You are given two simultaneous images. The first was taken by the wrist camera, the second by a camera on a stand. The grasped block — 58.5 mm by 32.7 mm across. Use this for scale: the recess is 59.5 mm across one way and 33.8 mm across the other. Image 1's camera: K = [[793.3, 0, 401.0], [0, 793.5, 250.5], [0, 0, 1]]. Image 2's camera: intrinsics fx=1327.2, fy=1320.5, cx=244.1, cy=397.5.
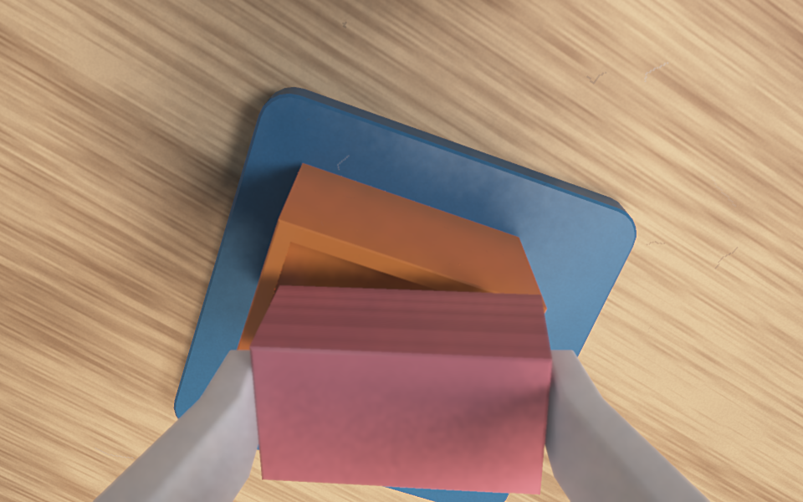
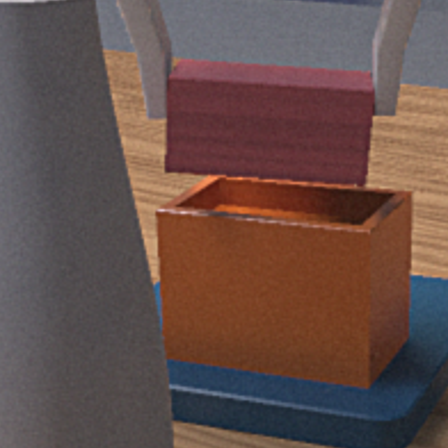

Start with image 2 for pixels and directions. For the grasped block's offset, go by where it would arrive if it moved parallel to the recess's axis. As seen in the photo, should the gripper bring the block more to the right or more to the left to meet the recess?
It should bring it more to the right.

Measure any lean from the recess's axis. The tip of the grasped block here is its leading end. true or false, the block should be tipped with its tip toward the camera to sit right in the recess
false

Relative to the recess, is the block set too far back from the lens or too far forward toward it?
Too far forward toward the lens, 2.7 mm.

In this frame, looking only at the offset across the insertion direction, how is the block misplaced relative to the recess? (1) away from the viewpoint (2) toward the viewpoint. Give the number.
2

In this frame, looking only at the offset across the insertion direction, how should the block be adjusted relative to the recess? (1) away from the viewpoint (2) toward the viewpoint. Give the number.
1

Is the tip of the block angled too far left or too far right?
Too far left

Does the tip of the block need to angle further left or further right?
Further right

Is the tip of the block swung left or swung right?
It's swung left.
